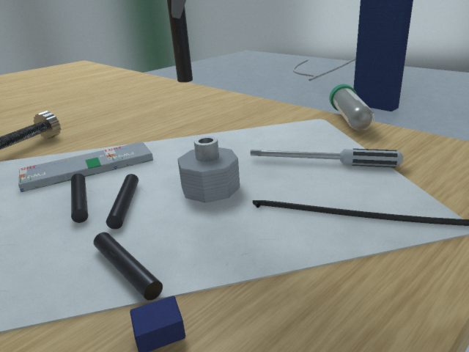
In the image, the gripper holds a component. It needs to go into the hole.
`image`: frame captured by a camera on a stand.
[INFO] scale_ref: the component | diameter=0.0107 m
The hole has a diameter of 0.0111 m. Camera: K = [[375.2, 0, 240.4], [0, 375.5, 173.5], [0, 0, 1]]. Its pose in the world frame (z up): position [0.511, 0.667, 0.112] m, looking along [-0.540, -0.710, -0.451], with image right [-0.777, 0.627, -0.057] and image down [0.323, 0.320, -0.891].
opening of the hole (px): [205, 140]
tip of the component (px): [185, 80]
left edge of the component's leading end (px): [177, 80]
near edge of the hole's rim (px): [206, 143]
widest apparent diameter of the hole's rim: 15 px
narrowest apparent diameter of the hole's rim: 5 px
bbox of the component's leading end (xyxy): [177, 77, 192, 82]
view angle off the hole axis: 69°
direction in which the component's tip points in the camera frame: [0.04, 0.84, 0.54]
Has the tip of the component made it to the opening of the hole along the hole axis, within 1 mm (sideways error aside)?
no
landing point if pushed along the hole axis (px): [192, 138]
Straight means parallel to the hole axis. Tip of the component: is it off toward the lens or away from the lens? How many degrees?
Away from the lens, 6°
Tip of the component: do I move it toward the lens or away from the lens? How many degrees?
Toward the lens, 6°
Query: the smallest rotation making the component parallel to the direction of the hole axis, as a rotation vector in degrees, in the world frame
[5, -3, 0]
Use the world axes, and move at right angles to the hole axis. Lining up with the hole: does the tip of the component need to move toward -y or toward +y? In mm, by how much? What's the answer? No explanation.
+y, 10.7 mm
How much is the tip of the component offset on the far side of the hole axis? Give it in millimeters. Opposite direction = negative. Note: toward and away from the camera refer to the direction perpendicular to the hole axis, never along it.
6.7
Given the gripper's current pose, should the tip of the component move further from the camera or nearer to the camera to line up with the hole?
nearer
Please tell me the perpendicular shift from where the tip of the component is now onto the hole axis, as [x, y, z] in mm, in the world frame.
[-4.9, 10.7, 0.0]
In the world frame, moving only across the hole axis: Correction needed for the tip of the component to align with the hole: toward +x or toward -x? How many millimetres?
-x, 4.9 mm
